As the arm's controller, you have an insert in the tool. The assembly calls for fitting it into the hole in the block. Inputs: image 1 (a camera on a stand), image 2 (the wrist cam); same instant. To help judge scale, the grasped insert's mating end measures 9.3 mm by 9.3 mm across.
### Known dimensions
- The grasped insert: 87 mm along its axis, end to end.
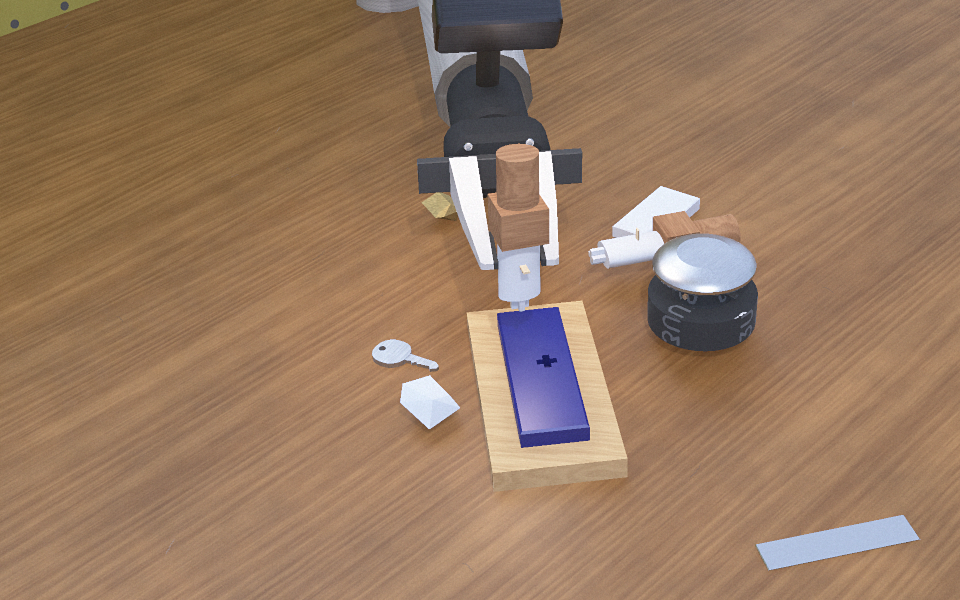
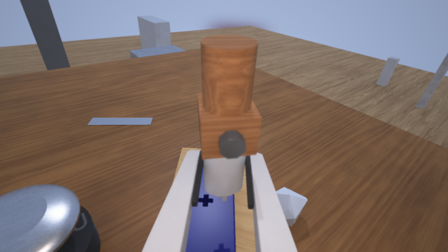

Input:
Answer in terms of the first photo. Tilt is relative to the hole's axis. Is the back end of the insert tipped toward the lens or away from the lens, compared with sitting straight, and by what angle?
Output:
Away from the lens, 2°

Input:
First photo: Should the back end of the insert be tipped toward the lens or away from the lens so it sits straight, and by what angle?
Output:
Toward the lens, 2°

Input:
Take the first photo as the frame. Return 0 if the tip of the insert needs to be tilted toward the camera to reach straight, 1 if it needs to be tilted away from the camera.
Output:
1

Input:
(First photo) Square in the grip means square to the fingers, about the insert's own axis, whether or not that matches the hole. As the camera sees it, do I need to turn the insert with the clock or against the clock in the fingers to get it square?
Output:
with

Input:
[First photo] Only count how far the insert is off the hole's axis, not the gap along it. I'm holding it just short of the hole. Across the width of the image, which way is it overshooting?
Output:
To the left.

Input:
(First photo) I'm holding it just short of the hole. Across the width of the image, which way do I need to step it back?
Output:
To the right.

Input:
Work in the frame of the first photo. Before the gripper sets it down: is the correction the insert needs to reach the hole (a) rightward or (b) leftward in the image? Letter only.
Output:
a

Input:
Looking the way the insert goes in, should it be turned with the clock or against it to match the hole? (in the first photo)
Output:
With it

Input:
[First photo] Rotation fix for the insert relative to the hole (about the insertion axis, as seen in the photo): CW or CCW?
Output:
CW

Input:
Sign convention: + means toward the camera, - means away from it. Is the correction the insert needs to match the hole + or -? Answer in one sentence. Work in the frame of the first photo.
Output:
The correction is +.

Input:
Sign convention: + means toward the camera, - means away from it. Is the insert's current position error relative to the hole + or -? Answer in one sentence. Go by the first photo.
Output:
The error is -.

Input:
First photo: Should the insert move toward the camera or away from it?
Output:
toward
